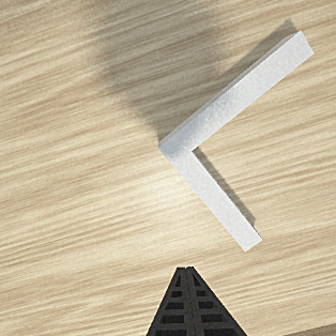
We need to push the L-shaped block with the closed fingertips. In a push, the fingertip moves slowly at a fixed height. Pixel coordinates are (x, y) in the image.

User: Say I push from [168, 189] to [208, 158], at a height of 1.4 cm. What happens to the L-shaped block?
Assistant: It slides along with almost no turn.
